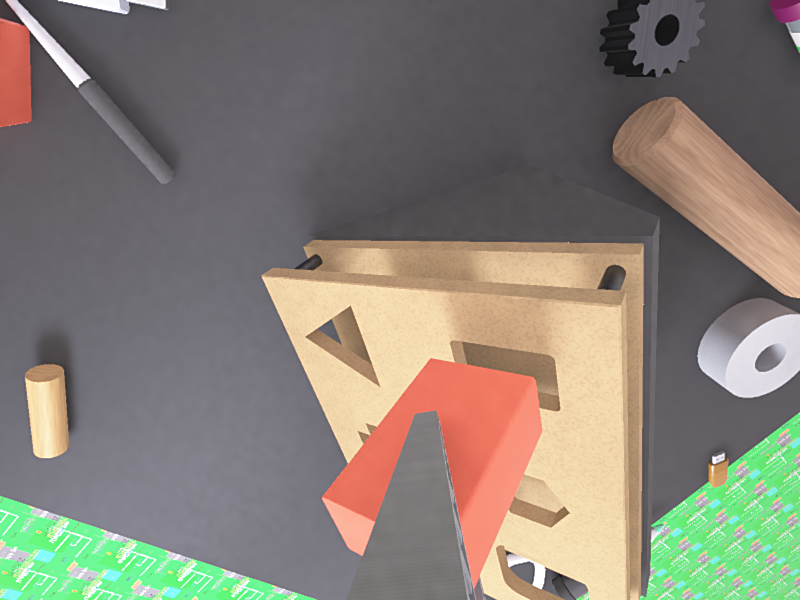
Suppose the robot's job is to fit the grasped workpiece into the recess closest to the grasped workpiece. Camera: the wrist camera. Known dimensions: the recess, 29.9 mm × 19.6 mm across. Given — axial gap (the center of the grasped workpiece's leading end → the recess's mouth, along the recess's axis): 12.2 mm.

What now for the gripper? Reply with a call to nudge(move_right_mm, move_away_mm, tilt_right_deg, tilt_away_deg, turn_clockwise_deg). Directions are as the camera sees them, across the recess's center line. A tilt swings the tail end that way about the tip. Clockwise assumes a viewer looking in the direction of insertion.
nudge(1.7, 3.8, 0, 0, 0)
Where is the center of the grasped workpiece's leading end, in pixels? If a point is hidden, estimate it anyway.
(484, 393)
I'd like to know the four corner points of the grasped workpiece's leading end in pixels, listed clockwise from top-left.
(429, 357), (535, 377), (543, 432), (443, 407)
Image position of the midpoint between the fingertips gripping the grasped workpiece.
(439, 456)
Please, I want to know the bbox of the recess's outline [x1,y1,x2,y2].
[448, 339, 561, 412]
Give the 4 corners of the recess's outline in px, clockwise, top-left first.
(448, 339), (554, 355), (561, 412), (461, 390)
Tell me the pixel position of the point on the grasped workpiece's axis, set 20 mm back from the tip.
(448, 453)
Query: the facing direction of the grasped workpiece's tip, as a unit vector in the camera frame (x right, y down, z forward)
[0.53, -0.53, 0.66]
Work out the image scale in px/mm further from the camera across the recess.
2.4
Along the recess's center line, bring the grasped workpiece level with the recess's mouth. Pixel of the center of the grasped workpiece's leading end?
(502, 363)
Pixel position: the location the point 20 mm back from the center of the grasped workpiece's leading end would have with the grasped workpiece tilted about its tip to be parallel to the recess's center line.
(448, 453)
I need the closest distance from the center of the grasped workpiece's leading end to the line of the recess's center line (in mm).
4.2 mm
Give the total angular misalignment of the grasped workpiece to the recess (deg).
0°
